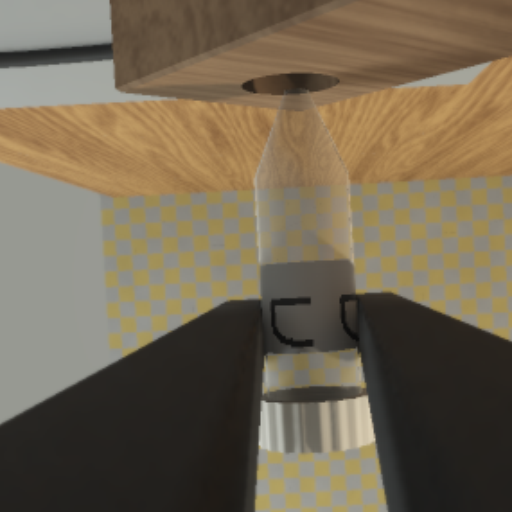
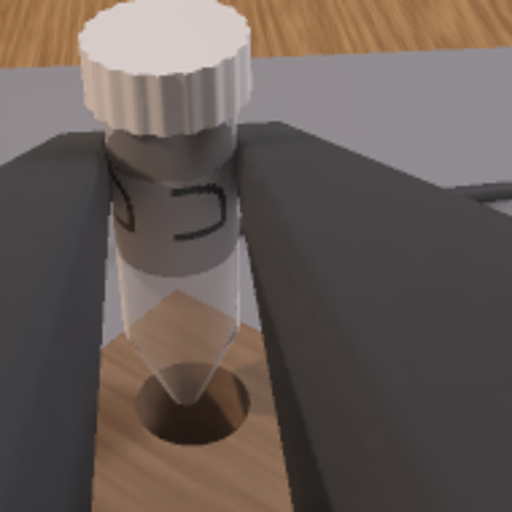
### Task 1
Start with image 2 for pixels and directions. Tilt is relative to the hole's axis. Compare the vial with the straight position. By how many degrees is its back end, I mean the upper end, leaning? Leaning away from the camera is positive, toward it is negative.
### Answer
-2°
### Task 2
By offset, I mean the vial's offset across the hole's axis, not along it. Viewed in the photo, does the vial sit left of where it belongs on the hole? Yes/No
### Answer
Yes
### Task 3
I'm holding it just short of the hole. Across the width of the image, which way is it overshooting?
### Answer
To the left.
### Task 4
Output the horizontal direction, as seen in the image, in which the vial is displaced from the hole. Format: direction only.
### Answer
left
